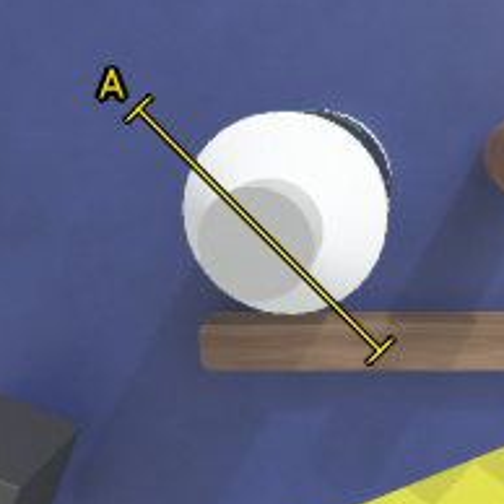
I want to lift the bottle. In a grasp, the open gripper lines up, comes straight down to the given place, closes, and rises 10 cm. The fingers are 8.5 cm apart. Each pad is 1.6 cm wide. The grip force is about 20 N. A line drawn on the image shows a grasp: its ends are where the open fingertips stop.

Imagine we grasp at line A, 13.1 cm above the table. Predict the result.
It's held firmly, and lifts cleanly.
